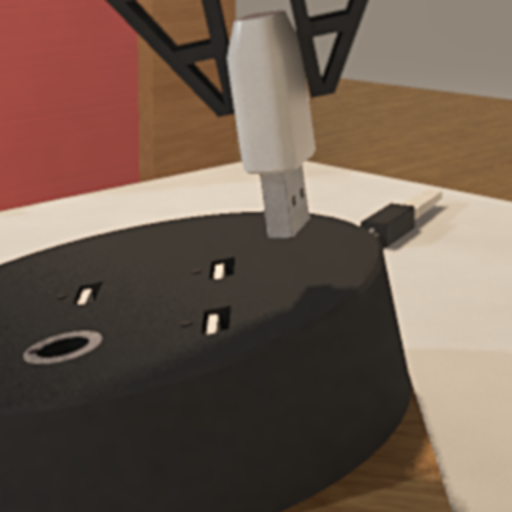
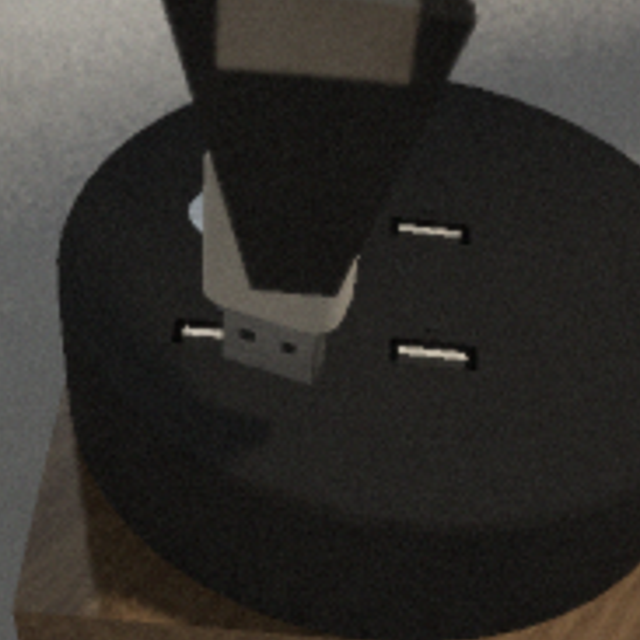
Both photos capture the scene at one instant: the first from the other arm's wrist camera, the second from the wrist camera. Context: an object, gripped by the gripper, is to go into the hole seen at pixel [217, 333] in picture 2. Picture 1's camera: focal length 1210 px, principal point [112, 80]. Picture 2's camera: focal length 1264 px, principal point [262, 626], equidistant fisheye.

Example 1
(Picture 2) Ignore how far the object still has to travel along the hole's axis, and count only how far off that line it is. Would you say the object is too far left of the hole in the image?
No
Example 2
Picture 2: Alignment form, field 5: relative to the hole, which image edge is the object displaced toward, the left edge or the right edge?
Right edge
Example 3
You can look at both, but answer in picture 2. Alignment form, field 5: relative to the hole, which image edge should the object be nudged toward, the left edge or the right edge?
Left edge
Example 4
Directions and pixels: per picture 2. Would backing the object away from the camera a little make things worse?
No
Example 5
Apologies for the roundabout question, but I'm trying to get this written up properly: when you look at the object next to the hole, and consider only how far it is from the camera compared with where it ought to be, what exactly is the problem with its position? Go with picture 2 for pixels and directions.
It's too close to the camera
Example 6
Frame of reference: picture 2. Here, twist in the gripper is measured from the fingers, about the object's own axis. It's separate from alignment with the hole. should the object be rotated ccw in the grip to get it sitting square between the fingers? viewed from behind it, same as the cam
yes
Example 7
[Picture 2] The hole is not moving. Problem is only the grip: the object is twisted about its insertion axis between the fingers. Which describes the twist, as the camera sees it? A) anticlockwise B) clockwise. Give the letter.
B
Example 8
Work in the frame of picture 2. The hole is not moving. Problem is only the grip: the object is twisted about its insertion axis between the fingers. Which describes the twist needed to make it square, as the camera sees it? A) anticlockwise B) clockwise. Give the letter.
A
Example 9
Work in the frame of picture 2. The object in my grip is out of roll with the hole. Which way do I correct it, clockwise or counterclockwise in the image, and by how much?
Counterclockwise, by 17°.
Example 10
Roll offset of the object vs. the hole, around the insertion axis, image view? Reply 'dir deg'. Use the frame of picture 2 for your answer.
cw 17
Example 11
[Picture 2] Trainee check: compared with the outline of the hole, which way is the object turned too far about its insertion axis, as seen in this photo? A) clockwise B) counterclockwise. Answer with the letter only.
A
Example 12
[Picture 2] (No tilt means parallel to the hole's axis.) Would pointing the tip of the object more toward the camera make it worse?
No
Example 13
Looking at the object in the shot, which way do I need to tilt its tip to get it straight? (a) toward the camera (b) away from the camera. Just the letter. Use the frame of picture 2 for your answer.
a
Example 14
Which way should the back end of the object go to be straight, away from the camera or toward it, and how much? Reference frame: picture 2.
Away from the camera, 4 degrees.
